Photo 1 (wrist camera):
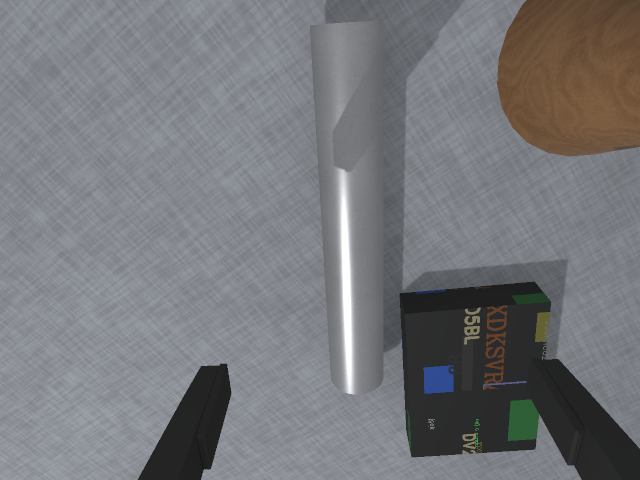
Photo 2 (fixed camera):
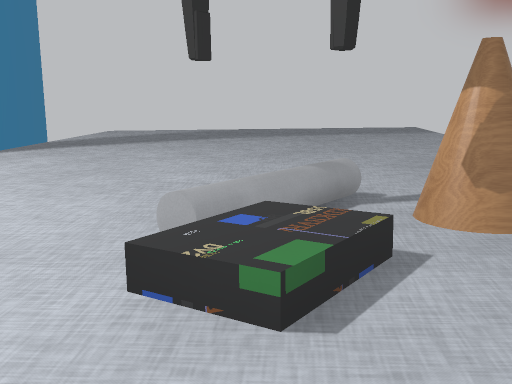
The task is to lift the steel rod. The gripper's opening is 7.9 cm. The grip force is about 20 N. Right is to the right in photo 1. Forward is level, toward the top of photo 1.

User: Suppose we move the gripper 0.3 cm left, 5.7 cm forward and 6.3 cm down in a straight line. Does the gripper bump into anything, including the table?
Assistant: No
